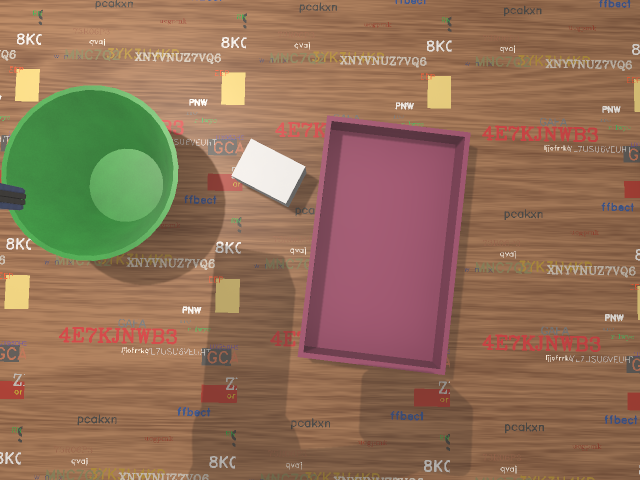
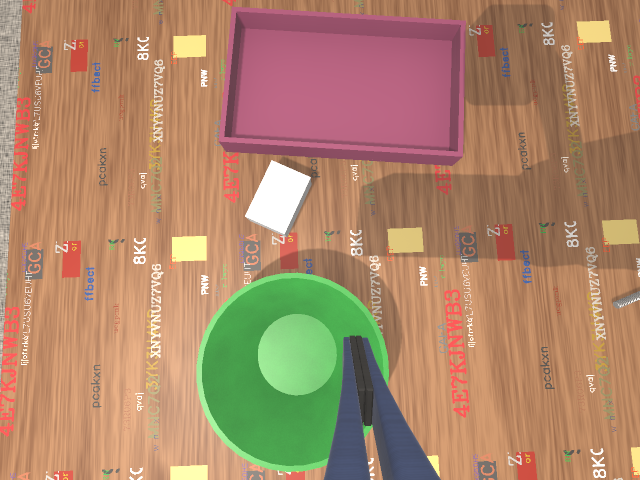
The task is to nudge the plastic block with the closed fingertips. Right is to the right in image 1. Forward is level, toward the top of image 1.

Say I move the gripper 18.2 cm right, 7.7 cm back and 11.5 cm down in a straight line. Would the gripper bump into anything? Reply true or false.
false
